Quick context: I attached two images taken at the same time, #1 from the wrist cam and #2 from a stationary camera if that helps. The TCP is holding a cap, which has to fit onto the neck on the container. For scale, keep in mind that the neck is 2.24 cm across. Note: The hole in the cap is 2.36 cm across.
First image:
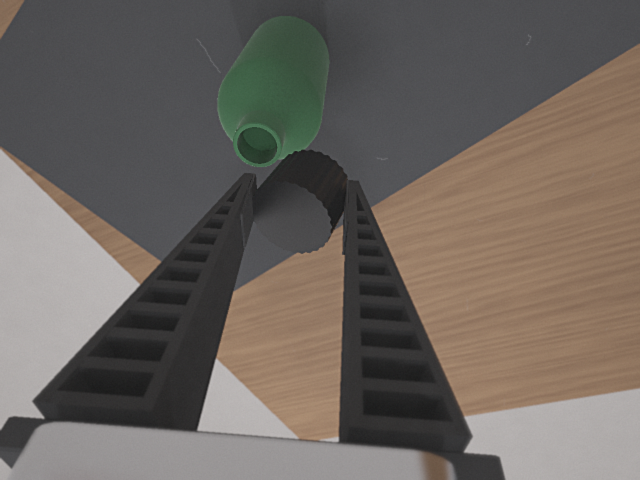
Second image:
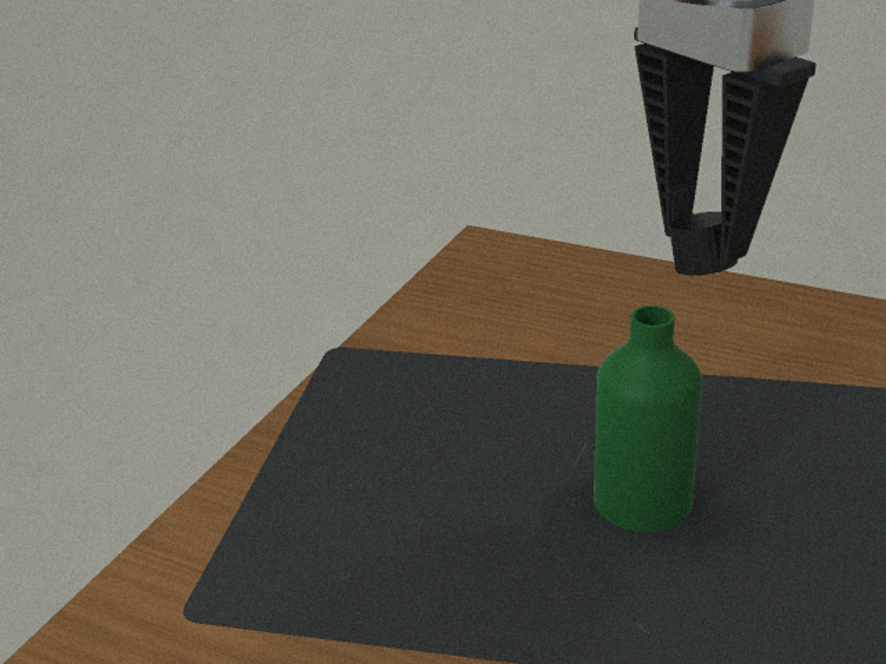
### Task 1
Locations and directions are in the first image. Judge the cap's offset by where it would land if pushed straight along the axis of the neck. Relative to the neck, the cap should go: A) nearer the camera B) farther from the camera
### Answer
B

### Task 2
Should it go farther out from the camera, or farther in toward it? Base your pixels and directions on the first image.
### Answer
Farther out from the camera, 12.1 mm.

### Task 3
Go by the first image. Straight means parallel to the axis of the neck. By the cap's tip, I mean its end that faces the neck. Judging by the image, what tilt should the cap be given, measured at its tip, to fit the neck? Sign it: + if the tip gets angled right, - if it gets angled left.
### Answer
-16°

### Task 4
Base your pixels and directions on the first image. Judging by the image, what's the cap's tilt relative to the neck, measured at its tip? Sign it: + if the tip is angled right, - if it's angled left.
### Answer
16°

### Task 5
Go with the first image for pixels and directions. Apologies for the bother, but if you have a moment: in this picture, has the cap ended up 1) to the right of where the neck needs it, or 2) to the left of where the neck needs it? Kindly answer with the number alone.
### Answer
1

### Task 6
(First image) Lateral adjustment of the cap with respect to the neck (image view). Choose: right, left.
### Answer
Left
